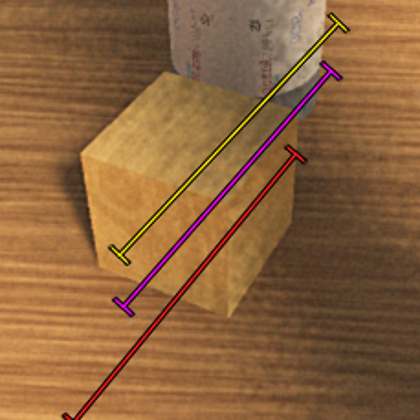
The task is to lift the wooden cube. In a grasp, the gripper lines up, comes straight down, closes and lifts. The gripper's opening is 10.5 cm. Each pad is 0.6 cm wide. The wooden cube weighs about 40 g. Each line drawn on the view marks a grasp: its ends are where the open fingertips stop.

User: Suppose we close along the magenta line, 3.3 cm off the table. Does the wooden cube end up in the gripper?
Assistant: Yes
